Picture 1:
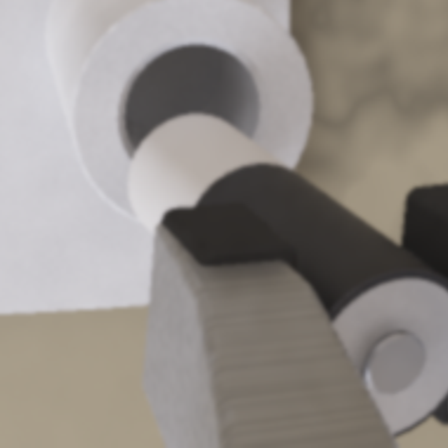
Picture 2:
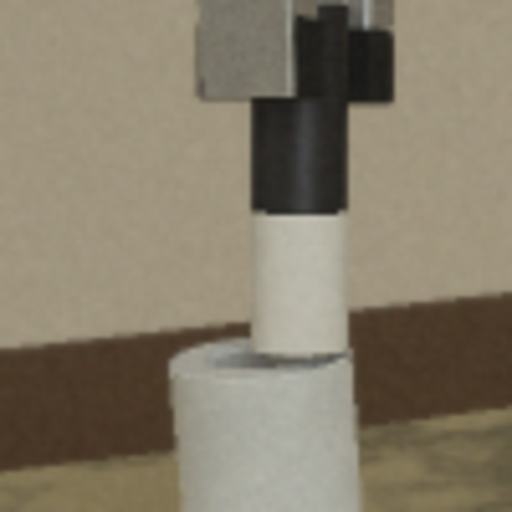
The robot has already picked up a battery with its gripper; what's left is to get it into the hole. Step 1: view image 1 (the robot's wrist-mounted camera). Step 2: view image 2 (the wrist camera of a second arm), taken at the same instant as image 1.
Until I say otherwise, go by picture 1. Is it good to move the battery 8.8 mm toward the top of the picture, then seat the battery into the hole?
No. Tilt the battery's tail end 8 degrees left, pivoting on its tip. Then make that move, and slide it straight in.
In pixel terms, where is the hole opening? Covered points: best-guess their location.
(194, 113)
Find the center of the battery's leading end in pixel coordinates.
(189, 176)
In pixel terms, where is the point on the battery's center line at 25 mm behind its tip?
(250, 232)
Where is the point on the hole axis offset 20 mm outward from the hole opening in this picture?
(220, 151)
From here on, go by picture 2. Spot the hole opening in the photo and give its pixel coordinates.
(260, 355)
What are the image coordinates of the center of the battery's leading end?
(298, 351)
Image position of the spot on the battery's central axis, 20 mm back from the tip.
(298, 245)
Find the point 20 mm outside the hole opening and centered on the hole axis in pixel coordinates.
(252, 252)
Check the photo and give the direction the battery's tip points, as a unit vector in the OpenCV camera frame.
[-0.01, 1.00, 0.08]
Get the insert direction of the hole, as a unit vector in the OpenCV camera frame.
[0.04, 0.98, 0.21]
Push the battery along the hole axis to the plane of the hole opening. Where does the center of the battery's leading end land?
(299, 358)
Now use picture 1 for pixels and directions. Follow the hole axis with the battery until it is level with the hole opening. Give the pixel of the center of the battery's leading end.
(188, 174)
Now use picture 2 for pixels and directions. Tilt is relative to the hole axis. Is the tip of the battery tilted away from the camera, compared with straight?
No
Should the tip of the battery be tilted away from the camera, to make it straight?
Yes
